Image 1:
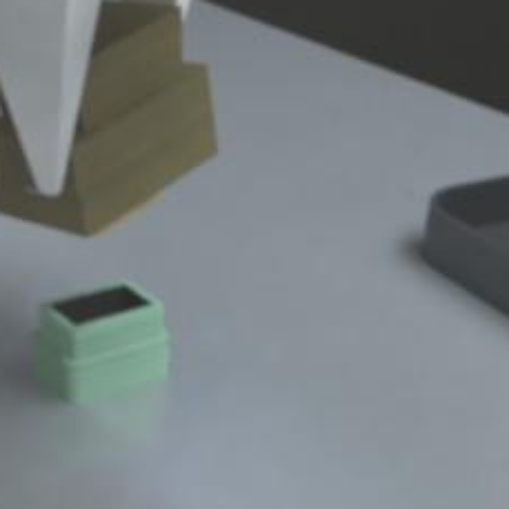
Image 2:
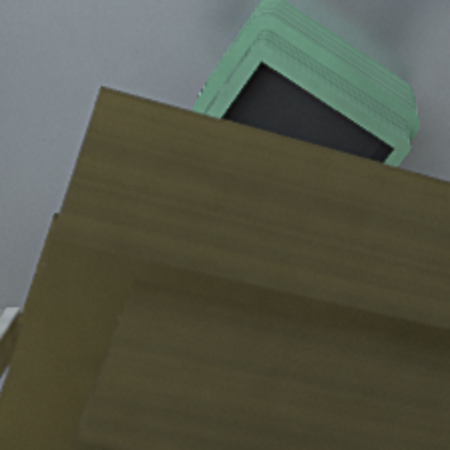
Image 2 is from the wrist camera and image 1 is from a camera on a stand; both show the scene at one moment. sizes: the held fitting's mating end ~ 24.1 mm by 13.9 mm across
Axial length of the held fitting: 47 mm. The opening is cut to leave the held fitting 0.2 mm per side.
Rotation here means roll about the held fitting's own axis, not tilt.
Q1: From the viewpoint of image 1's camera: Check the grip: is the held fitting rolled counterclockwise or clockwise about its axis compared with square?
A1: clockwise

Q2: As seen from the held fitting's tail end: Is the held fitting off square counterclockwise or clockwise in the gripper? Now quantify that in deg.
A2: clockwise, 22 degrees
